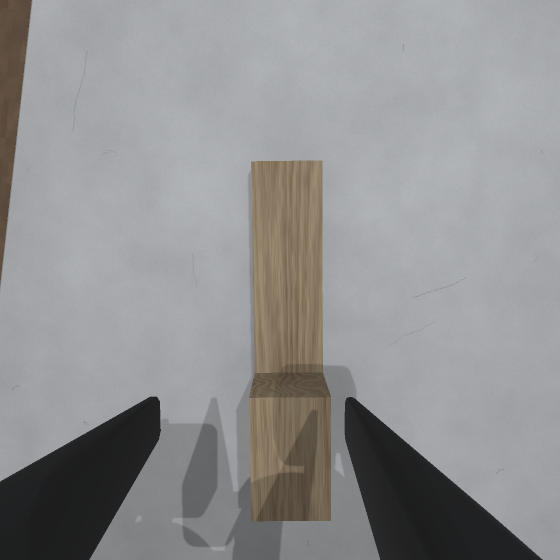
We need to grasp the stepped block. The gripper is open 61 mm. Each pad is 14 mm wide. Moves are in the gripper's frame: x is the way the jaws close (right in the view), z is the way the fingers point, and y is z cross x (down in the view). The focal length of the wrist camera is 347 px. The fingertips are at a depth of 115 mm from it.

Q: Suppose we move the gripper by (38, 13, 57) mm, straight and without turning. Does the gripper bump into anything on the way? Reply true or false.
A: true
